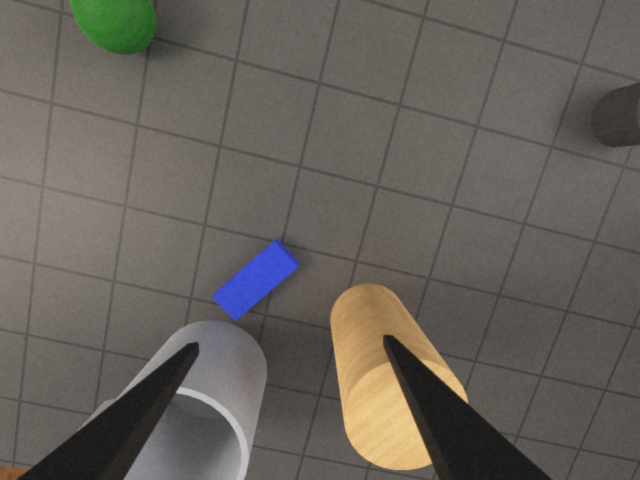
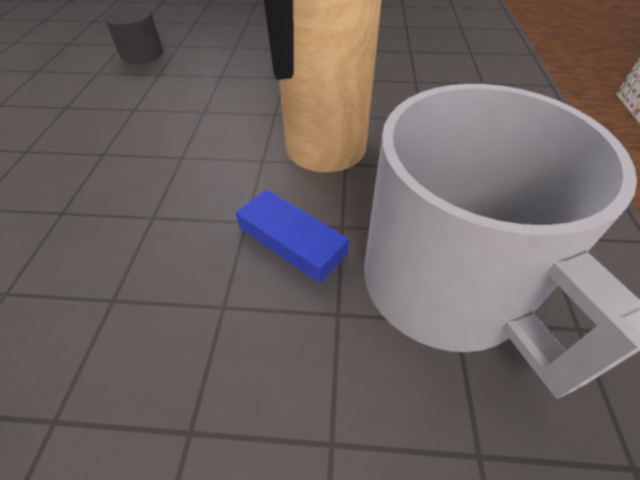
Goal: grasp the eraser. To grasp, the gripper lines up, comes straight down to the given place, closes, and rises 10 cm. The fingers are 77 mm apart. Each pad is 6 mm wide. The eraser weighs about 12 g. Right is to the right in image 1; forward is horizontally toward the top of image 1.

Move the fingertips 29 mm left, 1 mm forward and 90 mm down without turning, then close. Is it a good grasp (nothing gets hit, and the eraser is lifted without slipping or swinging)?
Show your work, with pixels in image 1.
Open fingertips: [198, 281] and [312, 277]
Their height above the table: 4 mm
Way in: clear.
The fingers overlap it by 8 mm from their tips.
Width at the pads: 40 mm
Once gripped, the pads press on it about 20° from head-on.
Weight: about 12 g
Center of mass: [256, 279], 1 mm horizontally from the middle of where it's gripped
The pads can hold that.
Answer: Yes.

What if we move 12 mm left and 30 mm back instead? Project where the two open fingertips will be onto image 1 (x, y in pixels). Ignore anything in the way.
[176, 411] and [354, 403]

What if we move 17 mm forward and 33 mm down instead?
[218, 283] and [370, 277]

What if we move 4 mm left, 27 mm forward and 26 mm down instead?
[204, 268] and [365, 262]

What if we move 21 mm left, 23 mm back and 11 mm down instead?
[164, 383] and [331, 376]

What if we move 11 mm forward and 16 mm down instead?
[208, 308] and [376, 302]

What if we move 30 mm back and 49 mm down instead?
[230, 354] and [363, 348]
